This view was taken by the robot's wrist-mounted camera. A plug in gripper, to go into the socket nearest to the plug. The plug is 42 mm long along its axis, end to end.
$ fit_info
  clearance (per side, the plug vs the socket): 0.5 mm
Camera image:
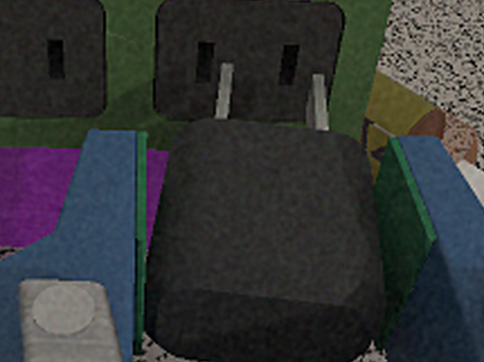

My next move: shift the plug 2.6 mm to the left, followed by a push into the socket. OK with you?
Not yet. Tilt the plug's tail end 8° to the right and 3° further from the camera, pivoting on its tip. Then make that move, and push it straight in.
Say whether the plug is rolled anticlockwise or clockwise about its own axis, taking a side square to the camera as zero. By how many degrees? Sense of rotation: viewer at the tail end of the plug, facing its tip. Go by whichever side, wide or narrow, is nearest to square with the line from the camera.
6° clockwise
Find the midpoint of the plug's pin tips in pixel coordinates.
[270, 86]
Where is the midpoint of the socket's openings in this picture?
[247, 64]
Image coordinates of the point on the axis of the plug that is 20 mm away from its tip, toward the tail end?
[267, 180]
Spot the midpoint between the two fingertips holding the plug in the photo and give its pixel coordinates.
[260, 199]
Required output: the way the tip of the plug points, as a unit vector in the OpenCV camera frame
[0.17, -0.61, 0.78]
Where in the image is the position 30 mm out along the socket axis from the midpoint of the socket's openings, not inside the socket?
[275, 206]
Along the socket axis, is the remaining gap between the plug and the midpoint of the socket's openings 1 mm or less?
no
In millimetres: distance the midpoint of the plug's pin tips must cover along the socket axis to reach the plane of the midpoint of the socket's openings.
6.6 mm
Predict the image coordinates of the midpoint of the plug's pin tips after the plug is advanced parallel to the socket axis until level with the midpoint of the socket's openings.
[264, 60]
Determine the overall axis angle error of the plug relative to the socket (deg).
9
